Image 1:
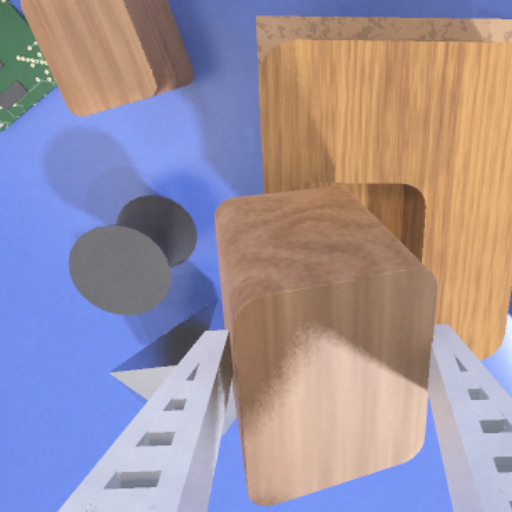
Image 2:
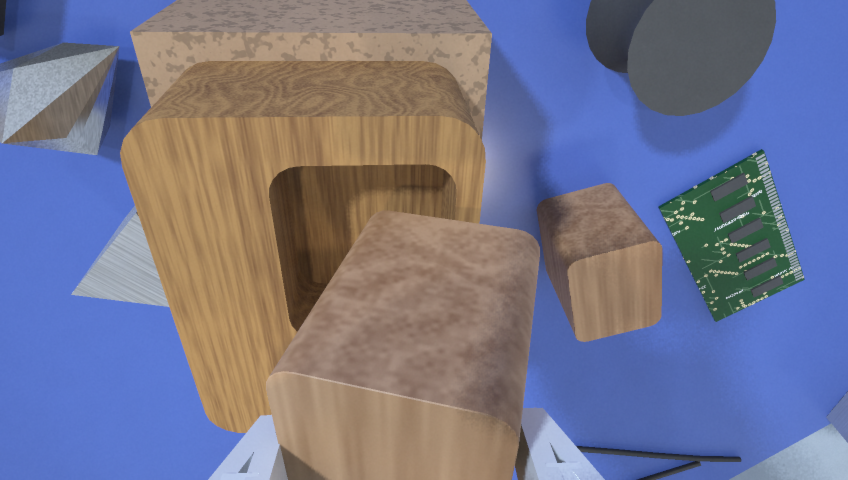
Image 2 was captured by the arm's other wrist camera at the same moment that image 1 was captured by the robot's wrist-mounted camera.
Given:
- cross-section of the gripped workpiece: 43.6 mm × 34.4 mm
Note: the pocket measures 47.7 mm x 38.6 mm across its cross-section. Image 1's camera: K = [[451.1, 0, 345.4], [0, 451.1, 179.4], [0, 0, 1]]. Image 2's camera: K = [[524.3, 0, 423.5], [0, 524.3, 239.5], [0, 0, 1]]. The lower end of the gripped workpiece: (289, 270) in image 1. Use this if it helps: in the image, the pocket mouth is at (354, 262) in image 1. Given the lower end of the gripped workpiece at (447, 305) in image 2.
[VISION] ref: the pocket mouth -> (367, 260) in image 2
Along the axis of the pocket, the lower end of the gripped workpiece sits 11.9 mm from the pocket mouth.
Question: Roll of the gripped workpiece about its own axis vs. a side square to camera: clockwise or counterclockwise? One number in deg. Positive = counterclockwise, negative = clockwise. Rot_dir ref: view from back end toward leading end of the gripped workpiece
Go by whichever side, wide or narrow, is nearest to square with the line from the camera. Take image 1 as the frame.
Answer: -19
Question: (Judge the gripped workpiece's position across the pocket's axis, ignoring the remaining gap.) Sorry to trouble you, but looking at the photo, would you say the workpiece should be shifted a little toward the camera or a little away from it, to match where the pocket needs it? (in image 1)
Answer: away
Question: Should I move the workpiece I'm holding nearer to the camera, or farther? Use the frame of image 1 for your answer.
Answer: I should move it farther.
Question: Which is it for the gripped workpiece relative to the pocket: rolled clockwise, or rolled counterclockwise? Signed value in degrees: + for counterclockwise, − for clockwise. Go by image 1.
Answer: 0
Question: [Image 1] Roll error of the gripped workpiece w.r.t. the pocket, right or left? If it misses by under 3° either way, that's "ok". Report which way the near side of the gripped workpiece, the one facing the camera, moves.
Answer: ok
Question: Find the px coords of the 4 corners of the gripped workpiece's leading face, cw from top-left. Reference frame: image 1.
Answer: (212, 199), (353, 184), (351, 328), (227, 355)
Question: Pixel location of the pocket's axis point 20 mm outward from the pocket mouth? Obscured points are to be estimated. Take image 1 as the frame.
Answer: (355, 302)
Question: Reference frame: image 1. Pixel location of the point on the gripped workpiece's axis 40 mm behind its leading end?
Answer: (337, 380)
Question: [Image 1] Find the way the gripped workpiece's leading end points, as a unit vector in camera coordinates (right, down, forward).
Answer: [-0.33, -0.31, 0.89]
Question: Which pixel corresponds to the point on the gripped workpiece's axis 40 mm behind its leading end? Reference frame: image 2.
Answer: (393, 474)
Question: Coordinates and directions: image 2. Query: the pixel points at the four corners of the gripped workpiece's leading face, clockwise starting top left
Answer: (366, 206), (543, 232), (516, 390), (374, 361)
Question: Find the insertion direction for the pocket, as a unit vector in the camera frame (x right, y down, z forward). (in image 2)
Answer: [-0.09, -0.57, 0.81]
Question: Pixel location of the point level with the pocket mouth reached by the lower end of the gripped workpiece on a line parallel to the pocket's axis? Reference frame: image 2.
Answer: (441, 271)
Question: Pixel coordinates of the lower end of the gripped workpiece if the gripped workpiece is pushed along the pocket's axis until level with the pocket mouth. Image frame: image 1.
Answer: (294, 249)
